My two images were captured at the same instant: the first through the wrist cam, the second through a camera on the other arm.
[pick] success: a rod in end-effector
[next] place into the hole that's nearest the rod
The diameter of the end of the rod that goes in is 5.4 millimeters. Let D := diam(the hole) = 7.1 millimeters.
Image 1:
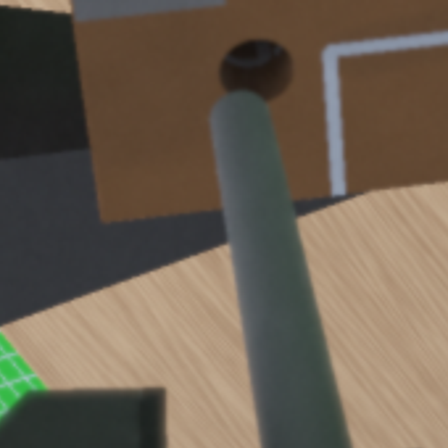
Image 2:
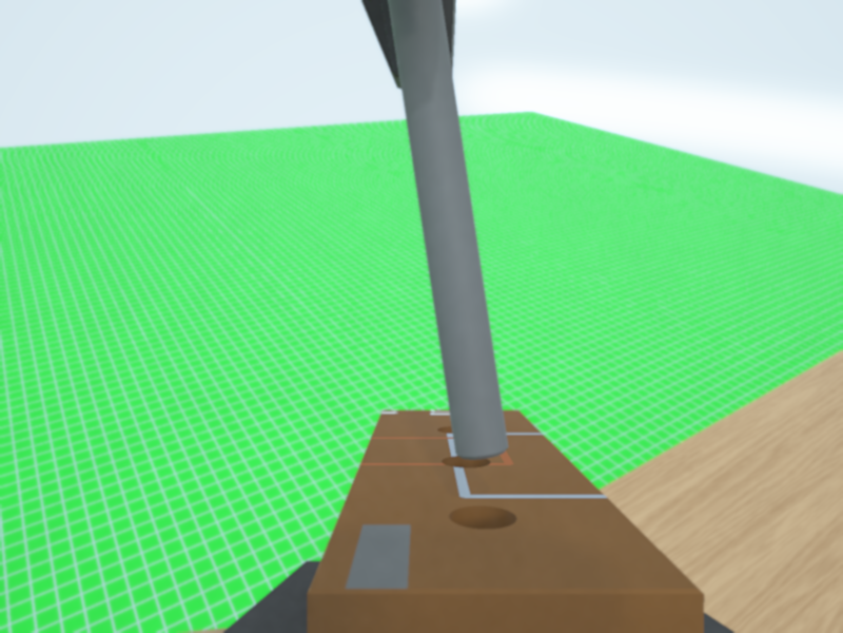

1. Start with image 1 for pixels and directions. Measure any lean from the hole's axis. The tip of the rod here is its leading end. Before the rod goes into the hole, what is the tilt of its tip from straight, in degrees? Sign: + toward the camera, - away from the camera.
-8.4°
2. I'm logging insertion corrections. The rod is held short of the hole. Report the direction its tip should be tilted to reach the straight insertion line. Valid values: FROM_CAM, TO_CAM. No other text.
TO_CAM
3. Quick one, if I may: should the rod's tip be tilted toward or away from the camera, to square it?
Toward
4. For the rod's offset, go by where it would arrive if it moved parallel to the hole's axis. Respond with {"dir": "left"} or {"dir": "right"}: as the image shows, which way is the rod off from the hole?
{"dir": "left"}
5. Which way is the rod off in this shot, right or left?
It's off to the left.
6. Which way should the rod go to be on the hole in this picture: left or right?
right
